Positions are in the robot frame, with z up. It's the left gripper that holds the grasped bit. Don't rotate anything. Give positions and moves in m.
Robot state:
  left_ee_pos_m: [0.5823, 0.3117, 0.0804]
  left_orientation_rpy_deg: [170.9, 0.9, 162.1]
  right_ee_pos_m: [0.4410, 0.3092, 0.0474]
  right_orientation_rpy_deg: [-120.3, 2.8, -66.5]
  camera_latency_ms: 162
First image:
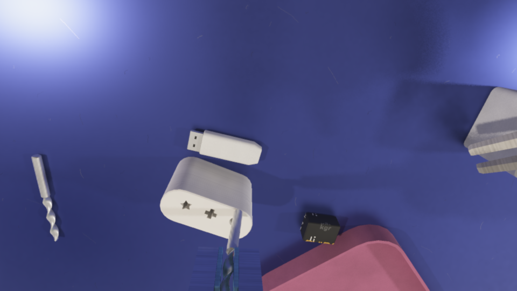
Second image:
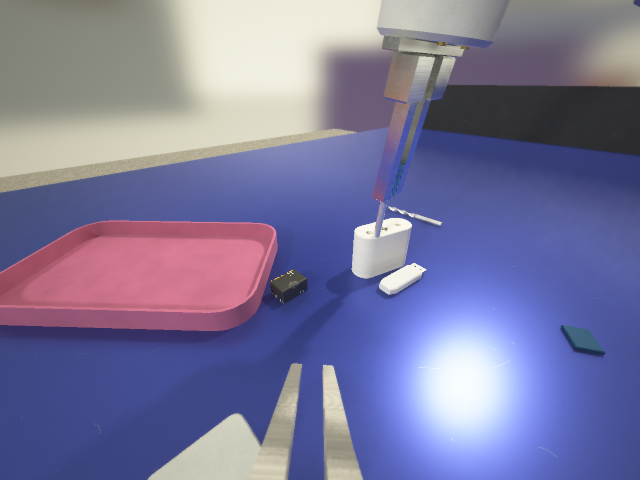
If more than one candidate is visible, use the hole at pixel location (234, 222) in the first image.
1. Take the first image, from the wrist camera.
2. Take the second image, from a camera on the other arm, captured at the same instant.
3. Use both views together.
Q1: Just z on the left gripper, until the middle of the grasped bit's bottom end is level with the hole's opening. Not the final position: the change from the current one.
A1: [0.0000, 0.0000, -0.0004]
